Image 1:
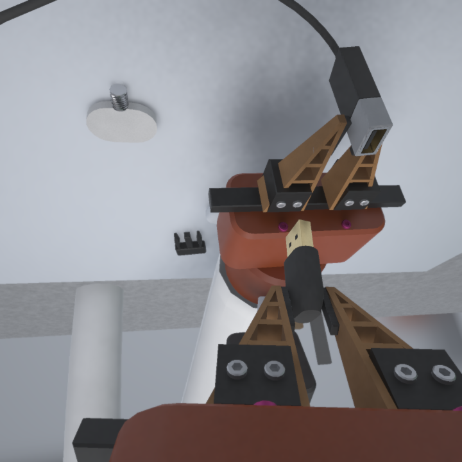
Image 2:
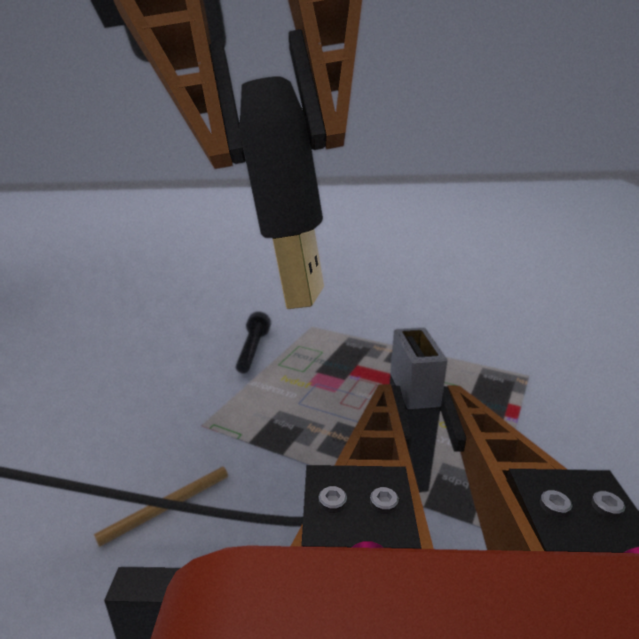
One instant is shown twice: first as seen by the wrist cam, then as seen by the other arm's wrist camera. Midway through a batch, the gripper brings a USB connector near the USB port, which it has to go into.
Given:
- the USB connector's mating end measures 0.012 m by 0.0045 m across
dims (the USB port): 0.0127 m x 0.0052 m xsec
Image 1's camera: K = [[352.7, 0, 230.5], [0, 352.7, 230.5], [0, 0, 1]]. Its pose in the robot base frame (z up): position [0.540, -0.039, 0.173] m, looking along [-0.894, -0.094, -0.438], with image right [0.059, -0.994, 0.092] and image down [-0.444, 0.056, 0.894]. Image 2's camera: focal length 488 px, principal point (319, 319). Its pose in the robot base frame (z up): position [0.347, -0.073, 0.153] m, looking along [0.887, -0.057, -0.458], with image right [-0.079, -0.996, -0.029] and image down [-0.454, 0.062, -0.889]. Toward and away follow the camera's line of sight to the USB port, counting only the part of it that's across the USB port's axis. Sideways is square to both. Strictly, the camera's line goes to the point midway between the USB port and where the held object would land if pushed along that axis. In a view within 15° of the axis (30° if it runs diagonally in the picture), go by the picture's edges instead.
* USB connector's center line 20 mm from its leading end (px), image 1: (302, 276)
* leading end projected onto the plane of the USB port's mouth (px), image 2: (307, 401)
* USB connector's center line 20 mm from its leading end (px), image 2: (284, 180)
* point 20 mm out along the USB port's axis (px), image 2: (428, 263)
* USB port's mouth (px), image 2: (419, 343)
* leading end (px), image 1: (297, 229)
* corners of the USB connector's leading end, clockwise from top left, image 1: (299, 218), (310, 221), (296, 239), (285, 237)

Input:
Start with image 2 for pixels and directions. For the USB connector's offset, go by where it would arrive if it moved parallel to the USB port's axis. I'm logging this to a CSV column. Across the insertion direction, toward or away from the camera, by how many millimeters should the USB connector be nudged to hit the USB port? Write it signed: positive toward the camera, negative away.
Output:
-26

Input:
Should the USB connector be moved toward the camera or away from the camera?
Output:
away from the camera

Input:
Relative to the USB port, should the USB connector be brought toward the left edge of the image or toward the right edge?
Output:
It should be brought toward the right edge.

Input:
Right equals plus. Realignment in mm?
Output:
23 mm
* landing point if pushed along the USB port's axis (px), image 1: (286, 180)
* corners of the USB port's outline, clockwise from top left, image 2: (401, 331), (421, 329), (439, 356), (417, 357)

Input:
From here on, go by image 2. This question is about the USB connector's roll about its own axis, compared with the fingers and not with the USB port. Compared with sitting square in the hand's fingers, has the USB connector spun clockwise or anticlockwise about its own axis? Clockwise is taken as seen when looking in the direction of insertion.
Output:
clockwise
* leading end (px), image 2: (306, 297)
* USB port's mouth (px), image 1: (373, 141)

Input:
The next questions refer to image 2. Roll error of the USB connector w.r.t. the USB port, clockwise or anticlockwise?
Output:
clockwise

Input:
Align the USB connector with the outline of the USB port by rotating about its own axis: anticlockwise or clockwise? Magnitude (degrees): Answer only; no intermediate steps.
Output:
17° anticlockwise

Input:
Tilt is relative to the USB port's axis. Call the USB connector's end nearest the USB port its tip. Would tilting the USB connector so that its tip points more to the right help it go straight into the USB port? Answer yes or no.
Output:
no

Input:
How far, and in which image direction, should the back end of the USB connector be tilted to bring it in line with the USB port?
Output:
11° to the right

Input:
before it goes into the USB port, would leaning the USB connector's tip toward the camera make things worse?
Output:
yes

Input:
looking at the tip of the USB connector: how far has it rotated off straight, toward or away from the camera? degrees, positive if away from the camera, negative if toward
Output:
-8°

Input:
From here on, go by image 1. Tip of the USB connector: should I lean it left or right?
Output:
Left.

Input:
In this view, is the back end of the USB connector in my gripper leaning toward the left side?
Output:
Yes
